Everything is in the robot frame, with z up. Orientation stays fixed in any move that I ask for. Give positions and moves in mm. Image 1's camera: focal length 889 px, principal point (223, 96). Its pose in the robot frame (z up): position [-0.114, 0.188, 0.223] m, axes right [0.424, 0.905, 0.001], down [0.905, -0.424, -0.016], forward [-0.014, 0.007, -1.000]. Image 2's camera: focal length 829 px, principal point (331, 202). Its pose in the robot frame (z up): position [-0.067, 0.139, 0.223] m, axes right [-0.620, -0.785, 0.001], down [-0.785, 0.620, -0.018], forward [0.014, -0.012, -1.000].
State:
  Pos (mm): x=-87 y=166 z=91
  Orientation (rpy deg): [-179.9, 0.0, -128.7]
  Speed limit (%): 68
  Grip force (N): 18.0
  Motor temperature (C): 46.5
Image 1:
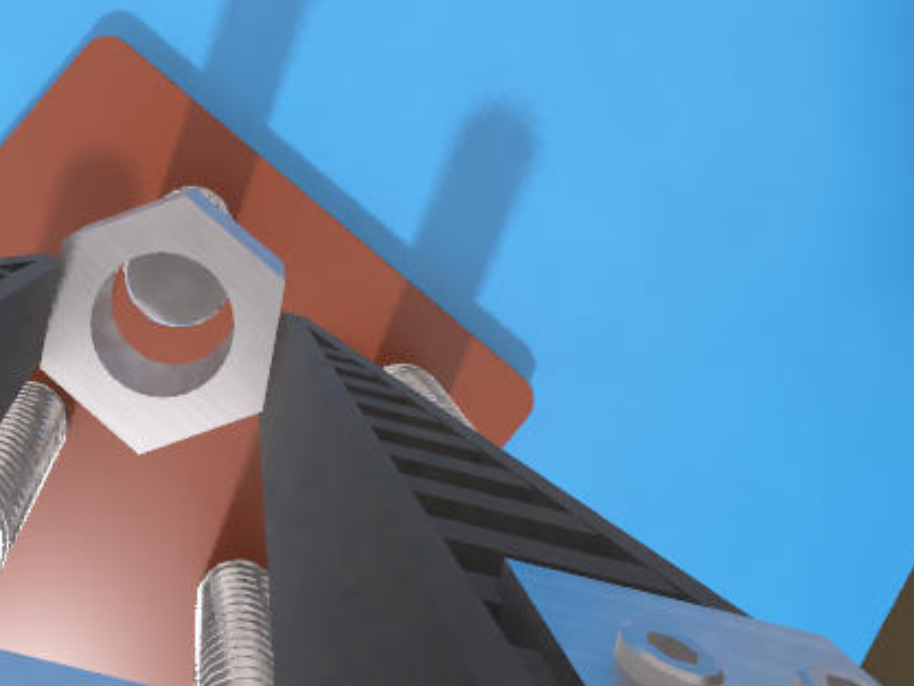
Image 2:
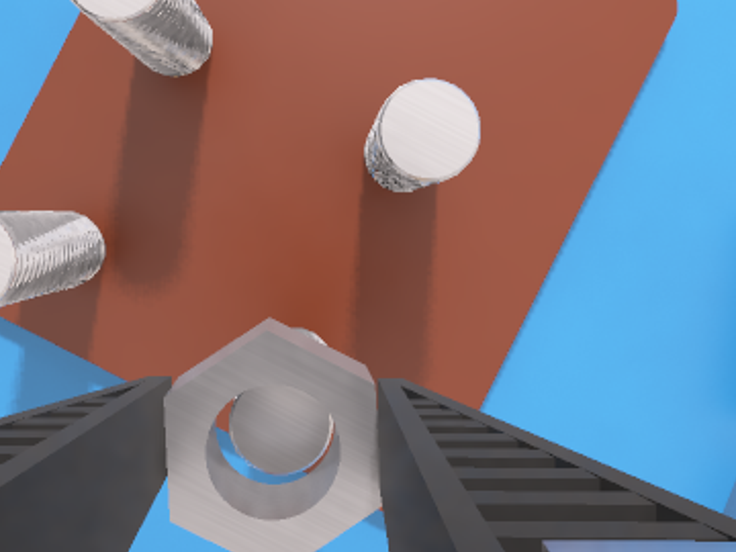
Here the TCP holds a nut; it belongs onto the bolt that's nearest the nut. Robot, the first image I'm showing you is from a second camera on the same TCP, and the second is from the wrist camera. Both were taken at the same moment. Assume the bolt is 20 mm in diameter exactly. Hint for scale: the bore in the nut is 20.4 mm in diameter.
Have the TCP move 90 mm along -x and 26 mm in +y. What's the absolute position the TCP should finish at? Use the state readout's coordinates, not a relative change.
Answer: x=-177 y=192 z=91
